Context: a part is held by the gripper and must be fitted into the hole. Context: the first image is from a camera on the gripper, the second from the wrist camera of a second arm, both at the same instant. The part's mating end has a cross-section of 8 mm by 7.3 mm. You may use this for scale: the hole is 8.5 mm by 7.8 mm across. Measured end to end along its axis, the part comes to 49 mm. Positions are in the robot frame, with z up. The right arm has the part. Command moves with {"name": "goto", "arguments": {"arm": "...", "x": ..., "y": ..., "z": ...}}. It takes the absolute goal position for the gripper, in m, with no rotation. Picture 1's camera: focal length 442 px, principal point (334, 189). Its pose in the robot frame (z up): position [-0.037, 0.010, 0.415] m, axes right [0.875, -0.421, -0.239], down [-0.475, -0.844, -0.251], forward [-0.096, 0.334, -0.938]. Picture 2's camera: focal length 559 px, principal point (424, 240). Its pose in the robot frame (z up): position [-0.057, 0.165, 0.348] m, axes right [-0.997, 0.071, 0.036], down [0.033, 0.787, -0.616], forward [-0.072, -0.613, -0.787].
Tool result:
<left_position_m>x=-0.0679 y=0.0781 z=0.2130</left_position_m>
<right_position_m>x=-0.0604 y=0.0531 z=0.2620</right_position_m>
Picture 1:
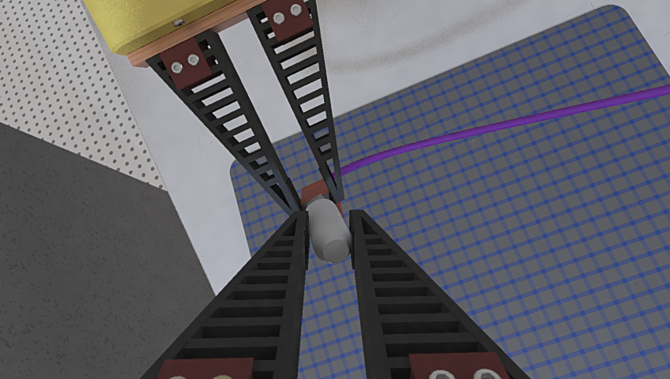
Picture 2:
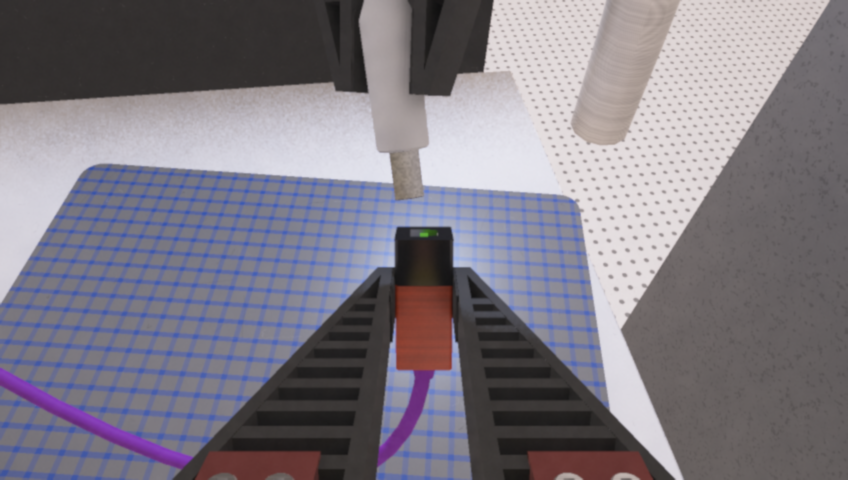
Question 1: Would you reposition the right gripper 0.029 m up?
{"name": "goto", "arguments": {"arm": "right", "x": -0.0604, "y": 0.0531, "z": 0.2910}}
